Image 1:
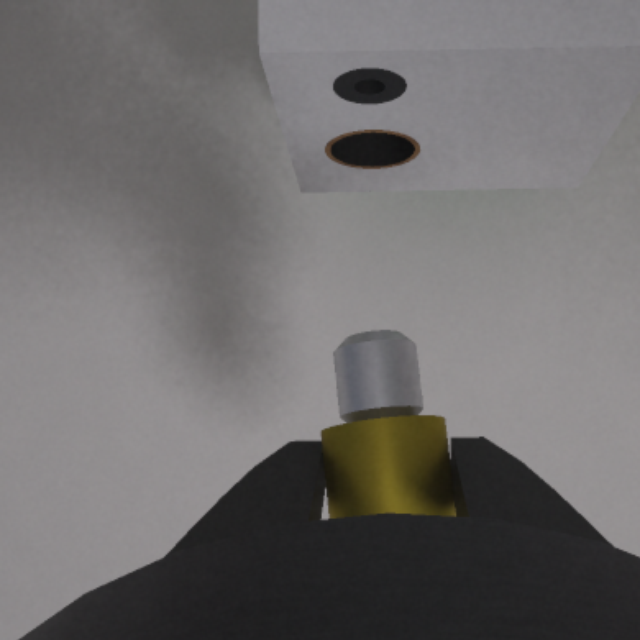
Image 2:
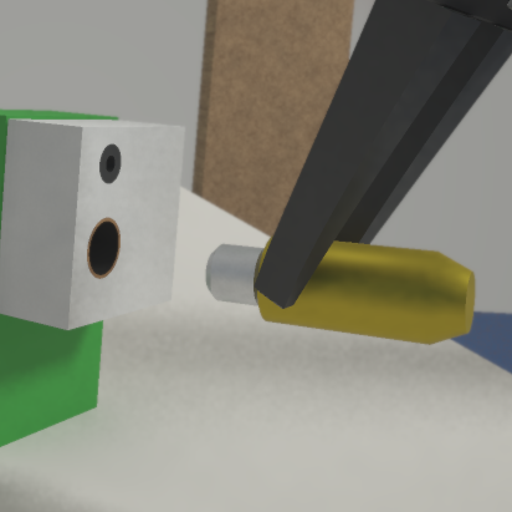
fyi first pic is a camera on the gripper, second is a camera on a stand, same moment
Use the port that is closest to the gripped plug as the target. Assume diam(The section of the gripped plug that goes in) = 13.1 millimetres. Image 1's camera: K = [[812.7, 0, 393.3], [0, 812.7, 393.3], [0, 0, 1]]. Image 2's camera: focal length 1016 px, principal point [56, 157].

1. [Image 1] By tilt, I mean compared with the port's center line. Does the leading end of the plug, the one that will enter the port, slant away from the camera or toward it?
away

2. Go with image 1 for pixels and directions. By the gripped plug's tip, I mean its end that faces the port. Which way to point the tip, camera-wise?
Toward the camera.

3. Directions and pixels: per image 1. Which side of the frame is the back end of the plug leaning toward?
Right

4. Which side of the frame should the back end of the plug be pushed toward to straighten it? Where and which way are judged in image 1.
Left
